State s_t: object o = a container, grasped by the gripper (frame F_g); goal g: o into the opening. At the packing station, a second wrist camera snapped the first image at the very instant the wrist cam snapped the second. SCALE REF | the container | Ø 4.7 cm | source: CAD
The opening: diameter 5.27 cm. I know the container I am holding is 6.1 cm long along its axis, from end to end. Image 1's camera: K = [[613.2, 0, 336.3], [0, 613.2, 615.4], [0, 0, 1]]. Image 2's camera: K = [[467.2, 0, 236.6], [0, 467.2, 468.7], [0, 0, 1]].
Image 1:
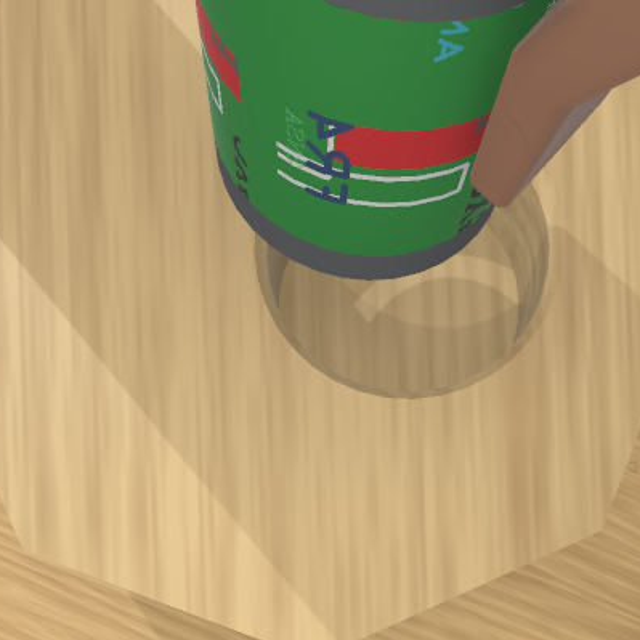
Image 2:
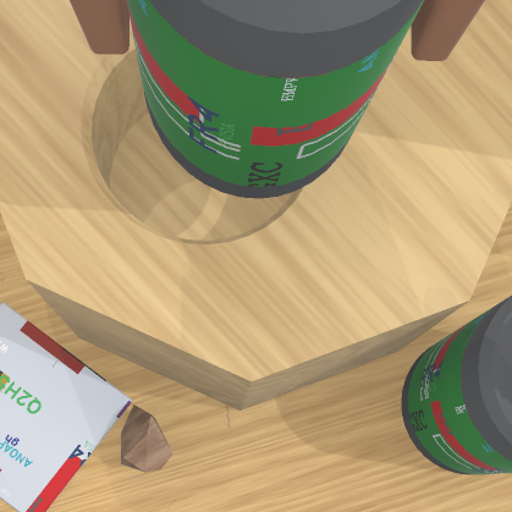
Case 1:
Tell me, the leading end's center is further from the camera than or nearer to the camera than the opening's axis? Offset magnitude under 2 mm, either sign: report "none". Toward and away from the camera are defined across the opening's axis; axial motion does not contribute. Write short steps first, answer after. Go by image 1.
Image 1: leading end at (361, 157), opening at (408, 245)
Image 2: leading end at (253, 87), opening at (200, 128)
Let g be the gap along the axis, d the offset away from image 1's camera, and s the offset to the right in image 1
s ≈ -9.6 mm
In image 1 it looks 11.1 mm out along the axis: 0.53 g + 0.85 d + 0.06 s = 11.1
In image 2 it looks 7.2 mm out along the axis: 0.62 g - 0.65 d - 0.45 s = 7.2
Solving: g = 11.5 mm, d = 6.6 mm
Answer: Further

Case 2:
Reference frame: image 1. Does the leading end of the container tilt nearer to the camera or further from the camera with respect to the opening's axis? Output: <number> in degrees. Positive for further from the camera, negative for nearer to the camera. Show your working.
Leading end at (361, 157)
20 mm back along its center line: (378, 26)
If it were straight, that would be at (364, 43)
The difference has a component of 20.1 px further from the camera
At about 7.51 px/mm, that's 20.1 / 7.51 = 2.7 mm
Its top leans asin(2.7 / 20) = 8° that way, so its leading end points nearer to the camera
Answer: -8

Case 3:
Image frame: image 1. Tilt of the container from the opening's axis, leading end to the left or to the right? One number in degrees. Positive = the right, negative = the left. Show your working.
Leading end at (361, 157)
20 mm back along its center line: (378, 26)
If it were straight, that would be at (364, 43)
The difference has a component of 11.8 px to the right
At about 7.55 px/mm, that's 11.8 / 7.55 = 1.6 mm
Its top leans asin(1.6 / 20) = 5° that way, so its leading end points to the left
Answer: -5
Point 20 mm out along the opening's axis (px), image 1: (421, 163)
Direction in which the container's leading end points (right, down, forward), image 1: [-0.07, 0.13, 0.99]
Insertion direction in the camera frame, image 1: [0.02, 0.01, 1.00]
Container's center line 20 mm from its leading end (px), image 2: (265, 8)
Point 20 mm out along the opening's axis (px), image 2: (198, 50)
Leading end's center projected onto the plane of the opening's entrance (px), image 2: (249, 128)
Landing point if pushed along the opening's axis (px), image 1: (359, 205)
